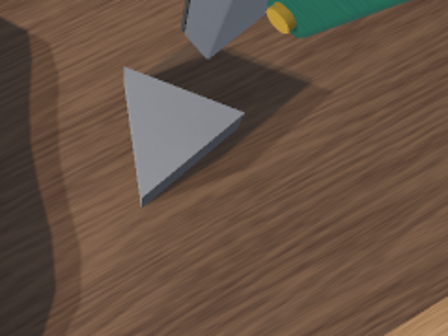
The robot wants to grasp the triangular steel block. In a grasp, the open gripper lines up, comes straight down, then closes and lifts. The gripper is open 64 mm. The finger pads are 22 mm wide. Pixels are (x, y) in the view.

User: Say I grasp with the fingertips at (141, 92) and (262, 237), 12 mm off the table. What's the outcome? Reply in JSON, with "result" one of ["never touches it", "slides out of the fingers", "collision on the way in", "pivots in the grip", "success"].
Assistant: {"result": "collision on the way in"}
